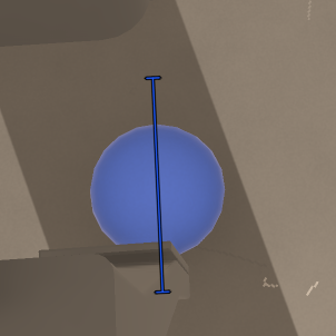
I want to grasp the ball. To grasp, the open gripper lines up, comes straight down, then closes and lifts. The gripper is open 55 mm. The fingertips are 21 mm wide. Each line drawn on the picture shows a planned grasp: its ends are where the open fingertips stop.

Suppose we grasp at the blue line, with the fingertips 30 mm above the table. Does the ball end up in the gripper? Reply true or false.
false
